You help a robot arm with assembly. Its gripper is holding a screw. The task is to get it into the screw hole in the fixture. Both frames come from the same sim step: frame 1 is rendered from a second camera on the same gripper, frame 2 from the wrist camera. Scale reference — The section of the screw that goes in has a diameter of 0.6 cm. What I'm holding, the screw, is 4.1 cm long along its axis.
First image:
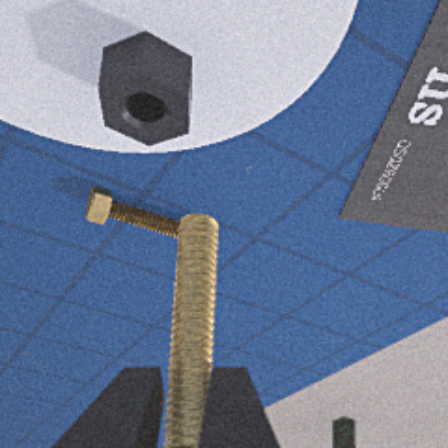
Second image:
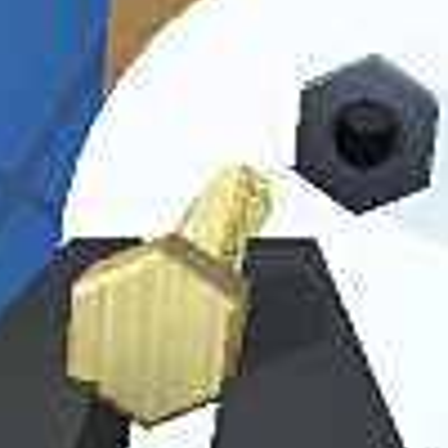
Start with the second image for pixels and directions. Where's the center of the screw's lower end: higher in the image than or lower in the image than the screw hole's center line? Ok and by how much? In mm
1 mm lower
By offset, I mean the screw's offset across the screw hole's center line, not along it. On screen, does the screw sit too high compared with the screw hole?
No
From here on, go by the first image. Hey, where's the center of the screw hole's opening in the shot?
(145, 112)
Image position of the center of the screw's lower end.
(198, 224)
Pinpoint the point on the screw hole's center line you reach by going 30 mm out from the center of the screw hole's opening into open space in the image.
(128, 270)
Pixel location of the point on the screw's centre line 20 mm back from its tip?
(191, 345)
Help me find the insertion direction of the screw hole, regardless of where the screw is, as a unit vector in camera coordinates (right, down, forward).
[0.00, -0.93, 0.37]
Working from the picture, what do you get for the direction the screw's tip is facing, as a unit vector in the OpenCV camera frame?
[0.00, -0.93, 0.37]
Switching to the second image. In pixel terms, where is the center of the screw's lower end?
(240, 197)
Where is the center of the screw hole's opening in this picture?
(365, 139)
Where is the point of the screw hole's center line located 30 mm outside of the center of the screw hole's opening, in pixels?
(355, 199)
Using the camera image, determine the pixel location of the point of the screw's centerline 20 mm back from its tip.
(206, 253)
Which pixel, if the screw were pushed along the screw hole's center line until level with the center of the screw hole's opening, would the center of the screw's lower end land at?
(266, 152)
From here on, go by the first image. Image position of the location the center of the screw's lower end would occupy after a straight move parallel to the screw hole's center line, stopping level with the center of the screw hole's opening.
(206, 106)
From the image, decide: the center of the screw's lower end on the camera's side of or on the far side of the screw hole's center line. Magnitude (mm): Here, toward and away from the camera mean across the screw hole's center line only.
3 mm to the camera's side
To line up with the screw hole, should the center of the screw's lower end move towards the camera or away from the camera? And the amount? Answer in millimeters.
3 mm away
